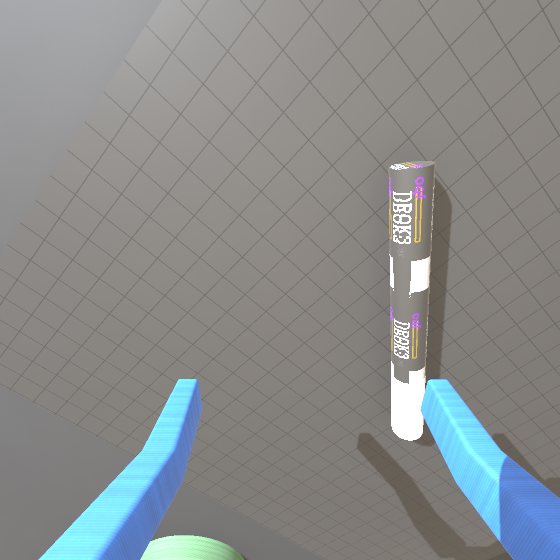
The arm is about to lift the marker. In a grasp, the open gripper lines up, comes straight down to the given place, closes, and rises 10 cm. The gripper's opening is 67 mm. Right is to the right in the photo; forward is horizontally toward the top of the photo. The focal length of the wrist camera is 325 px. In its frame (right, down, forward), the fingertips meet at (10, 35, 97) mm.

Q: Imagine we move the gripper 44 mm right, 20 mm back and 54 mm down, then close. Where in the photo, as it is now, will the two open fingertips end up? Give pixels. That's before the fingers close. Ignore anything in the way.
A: (322, 340) and (462, 340)

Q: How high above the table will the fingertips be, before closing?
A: 8 mm

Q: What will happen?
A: It's held firmly, and lifts cleanly.

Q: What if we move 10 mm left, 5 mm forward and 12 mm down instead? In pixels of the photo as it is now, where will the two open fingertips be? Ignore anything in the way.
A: (176, 356) and (382, 357)

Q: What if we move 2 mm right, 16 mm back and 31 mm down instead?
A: (226, 368) and (390, 368)
